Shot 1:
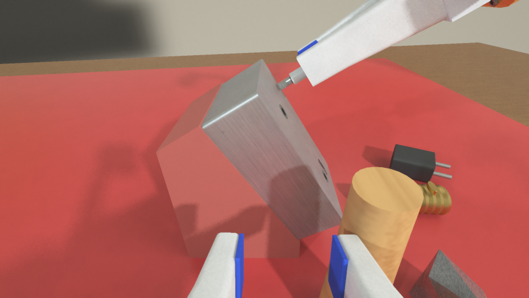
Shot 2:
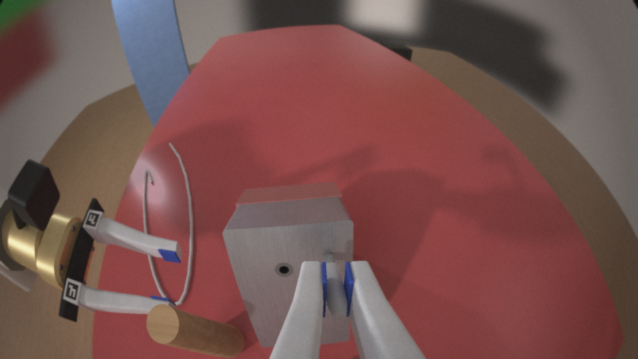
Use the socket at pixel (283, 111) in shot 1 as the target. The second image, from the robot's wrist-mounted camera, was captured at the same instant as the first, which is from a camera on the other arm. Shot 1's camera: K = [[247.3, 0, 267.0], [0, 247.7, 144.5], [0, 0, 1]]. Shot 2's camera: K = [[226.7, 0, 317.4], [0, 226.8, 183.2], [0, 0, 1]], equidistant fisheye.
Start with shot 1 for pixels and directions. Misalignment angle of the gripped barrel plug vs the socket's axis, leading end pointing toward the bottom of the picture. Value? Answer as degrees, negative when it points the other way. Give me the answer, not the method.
+1
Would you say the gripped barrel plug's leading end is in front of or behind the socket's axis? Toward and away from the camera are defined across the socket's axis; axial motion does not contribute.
Behind
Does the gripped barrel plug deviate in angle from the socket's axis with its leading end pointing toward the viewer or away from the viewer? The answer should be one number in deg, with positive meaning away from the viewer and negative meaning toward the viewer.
+2
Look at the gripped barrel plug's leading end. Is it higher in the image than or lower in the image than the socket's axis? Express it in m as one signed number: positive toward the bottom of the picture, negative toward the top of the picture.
-0.0158
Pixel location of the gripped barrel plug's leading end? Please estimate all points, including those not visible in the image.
(278, 87)
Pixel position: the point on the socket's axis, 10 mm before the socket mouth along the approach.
(297, 104)
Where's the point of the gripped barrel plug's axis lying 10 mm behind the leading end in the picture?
(291, 79)
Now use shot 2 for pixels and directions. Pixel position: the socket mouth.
(284, 269)
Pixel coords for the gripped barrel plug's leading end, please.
(328, 257)
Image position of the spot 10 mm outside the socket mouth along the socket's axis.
(283, 281)
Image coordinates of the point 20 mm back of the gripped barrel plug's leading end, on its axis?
(332, 280)
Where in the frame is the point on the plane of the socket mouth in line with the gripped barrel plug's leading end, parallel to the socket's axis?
(328, 255)
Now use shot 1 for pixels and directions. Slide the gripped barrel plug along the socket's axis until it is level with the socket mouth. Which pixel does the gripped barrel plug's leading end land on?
(277, 88)
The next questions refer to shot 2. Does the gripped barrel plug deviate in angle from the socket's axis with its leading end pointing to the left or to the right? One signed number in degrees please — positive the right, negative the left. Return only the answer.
+2
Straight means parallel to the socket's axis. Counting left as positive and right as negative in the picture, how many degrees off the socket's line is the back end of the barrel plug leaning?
2°
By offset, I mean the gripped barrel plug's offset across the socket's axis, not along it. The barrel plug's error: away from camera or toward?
Toward the camera.
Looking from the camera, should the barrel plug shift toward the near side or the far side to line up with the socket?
Far side
